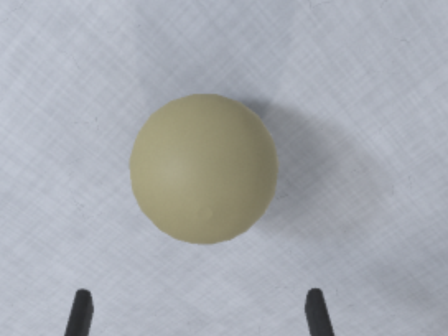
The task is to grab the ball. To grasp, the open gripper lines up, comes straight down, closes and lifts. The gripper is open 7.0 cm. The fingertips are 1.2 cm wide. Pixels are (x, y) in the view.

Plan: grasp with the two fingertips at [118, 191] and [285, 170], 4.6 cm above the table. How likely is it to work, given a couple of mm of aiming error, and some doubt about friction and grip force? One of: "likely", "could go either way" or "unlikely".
could go either way
